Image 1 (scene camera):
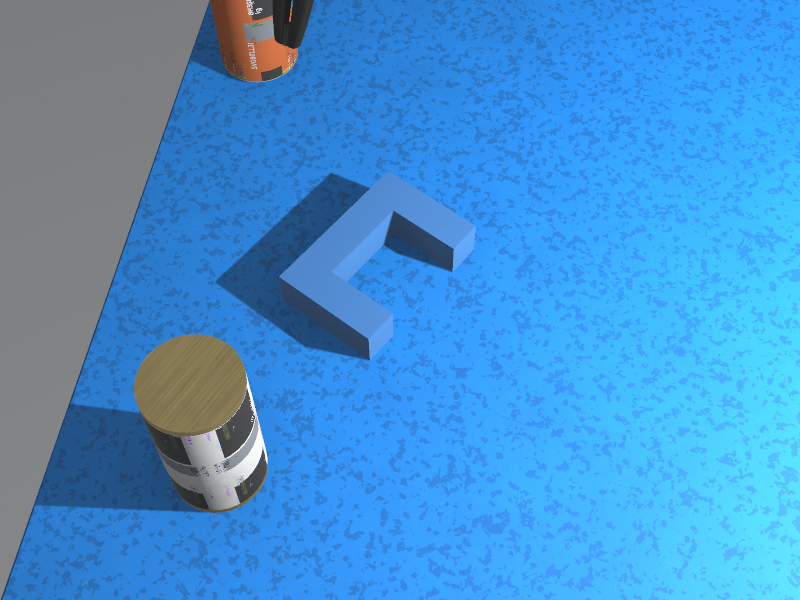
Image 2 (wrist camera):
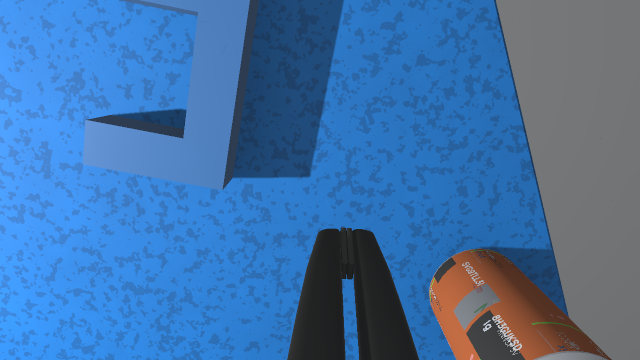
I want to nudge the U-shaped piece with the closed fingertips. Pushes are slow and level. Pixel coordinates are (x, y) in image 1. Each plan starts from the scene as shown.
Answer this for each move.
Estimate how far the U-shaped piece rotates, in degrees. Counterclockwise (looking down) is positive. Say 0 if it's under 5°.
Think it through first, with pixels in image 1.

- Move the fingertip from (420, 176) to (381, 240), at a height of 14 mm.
Center of mass: (370, 256)
Looking along the push, its line passes 1 mm left of the center of mass.
That leaves almost no lever to turn it.
Answer: 0

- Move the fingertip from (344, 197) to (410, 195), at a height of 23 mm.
Center of mass: (370, 256)
Looking along the push, its line passes 50 mm left of the center of mass.
Pushing on the left turns it clockwise.
Answer: -19

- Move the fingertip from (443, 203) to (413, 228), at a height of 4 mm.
Center of mass: (370, 256)
Looking along the push, its line passes 1 mm right of the center of mass.
That leaves almost no lever to turn it.
Answer: 0

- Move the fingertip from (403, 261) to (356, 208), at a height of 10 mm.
Center of mass: (370, 256)
Looking along the push, its line passes 20 mm right of the center of mass.
Pushing on the right turns it counterclockwise.
Answer: 27

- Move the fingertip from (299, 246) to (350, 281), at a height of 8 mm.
Center of mass: (370, 256)
Looking along the push, its line passes 23 mm right of the center of mass.
Pushing on the right turns it counterclockwise.
Answer: 20

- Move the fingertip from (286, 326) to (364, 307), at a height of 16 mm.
Center of mass: (370, 256)
Looking along the push, its line passes 43 mm right of the center of mass.
Pushing on the right turns it counterclockwise.
Answer: 18
